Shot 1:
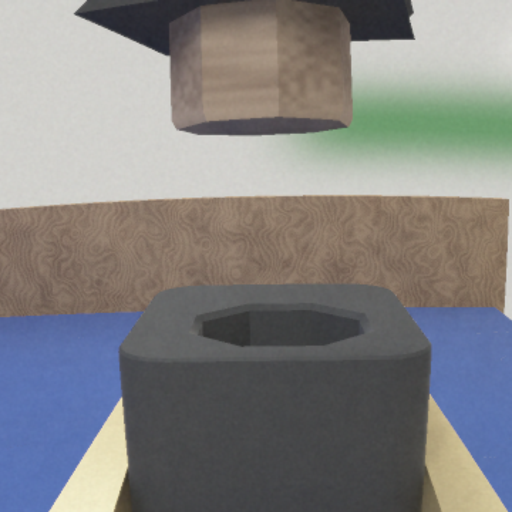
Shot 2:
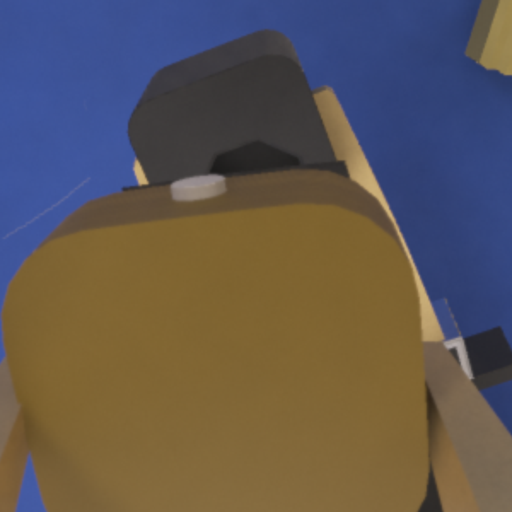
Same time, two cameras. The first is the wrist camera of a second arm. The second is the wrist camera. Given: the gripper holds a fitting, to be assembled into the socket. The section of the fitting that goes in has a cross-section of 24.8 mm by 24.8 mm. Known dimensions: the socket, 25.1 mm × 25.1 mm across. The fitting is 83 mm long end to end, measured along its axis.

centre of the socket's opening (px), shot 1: [281, 322]
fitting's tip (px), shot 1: [263, 127]
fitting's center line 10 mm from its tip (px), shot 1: [262, 61]
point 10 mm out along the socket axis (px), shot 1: [280, 257]
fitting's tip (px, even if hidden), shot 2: [248, 240]
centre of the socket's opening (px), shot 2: [256, 195]
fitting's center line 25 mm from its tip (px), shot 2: [242, 275]
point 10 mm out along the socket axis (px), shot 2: [256, 208]
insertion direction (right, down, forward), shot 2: [0.04, -0.48, 0.87]
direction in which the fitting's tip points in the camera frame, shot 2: [0.09, -0.41, 0.91]
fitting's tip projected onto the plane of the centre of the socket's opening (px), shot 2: [247, 198]
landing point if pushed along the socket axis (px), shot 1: [266, 322]
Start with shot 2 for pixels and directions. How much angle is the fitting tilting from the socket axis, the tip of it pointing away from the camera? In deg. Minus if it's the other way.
5
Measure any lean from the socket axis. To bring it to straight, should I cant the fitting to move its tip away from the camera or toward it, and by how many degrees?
Tip toward the camera, 5°
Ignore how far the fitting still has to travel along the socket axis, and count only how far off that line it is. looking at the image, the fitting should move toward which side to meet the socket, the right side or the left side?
the right side
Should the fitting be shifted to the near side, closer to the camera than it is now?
Yes
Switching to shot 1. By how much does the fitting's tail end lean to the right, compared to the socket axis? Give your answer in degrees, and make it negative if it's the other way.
-1
